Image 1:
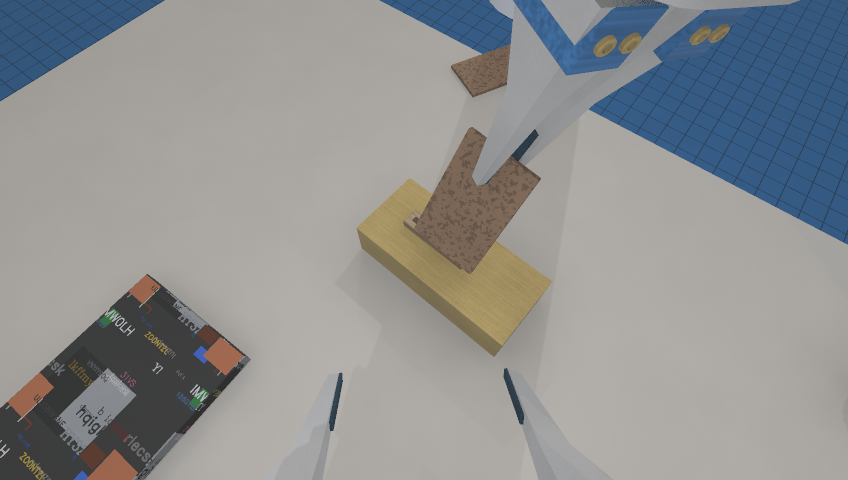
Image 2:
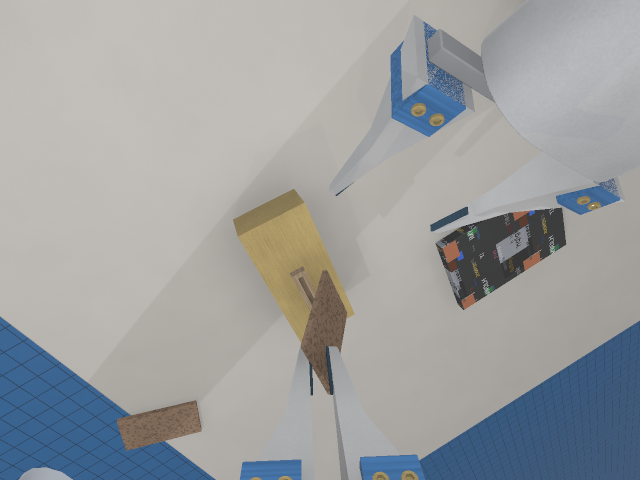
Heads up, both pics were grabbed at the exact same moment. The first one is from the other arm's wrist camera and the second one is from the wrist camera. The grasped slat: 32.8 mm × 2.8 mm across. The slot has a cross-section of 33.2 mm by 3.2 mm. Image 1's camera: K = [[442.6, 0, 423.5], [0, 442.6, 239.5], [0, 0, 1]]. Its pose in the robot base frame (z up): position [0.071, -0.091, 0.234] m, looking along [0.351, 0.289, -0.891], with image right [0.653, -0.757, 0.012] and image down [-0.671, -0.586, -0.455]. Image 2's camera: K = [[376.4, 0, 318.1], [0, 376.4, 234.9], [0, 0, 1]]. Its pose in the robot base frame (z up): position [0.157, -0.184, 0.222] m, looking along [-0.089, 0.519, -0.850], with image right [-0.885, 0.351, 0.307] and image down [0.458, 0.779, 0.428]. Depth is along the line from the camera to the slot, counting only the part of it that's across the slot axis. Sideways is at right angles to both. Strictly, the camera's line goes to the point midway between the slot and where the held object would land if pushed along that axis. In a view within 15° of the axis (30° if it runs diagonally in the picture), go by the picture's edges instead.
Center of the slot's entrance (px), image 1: (437, 236)
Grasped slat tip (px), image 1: (442, 250)
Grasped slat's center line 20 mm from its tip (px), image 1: (462, 219)
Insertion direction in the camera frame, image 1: [-0.01, 0.45, 0.89]
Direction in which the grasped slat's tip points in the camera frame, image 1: [-0.39, 0.67, 0.64]
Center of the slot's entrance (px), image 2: (310, 296)
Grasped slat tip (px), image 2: (335, 292)
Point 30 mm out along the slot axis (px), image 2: (324, 325)
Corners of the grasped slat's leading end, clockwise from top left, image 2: (322, 270), (326, 269), (347, 312), (343, 313)
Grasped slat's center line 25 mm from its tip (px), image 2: (328, 323)
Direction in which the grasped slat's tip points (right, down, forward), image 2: [0.18, -0.52, 0.83]
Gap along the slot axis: 24.3 mm
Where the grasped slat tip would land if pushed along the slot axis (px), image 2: (322, 270)
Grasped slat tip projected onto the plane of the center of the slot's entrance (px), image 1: (440, 271)

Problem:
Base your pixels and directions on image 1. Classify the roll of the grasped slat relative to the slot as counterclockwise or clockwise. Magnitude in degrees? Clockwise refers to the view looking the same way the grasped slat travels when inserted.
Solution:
1 degree counterclockwise

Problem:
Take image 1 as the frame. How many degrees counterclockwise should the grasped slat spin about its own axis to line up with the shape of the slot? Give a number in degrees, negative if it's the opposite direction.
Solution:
-1

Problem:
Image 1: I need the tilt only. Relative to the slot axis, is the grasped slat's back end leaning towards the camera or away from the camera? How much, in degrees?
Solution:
21 degrees away

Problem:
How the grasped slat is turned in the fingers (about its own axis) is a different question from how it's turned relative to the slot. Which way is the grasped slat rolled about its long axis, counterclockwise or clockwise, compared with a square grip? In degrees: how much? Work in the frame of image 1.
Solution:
24 degrees counterclockwise

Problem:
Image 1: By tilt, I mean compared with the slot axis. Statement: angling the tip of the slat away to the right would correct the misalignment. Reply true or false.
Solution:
true

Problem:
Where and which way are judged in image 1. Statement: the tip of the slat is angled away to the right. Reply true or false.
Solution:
false

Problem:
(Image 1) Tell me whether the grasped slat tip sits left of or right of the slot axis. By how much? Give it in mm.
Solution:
3.0 mm right

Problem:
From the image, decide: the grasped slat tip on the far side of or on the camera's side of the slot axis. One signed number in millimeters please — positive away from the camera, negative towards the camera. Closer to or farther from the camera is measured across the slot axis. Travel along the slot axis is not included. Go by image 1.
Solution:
-19.3

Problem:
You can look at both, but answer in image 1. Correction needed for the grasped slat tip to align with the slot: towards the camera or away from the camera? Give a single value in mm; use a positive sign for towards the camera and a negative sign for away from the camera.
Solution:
-19.3
